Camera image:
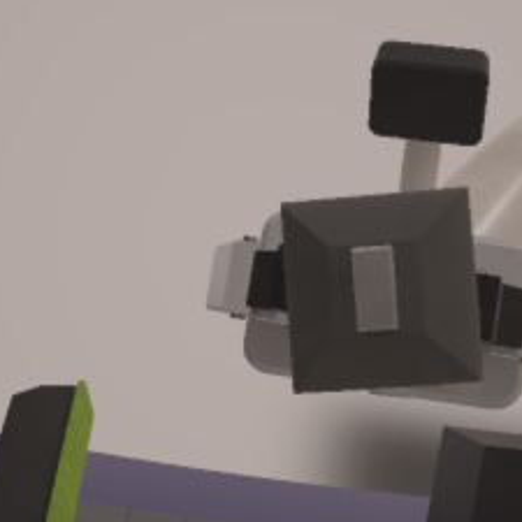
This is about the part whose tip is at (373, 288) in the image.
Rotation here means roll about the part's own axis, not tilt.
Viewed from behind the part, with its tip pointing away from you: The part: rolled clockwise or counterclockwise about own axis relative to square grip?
clockwise
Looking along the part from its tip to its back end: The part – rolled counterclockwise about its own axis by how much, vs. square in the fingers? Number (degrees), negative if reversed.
13
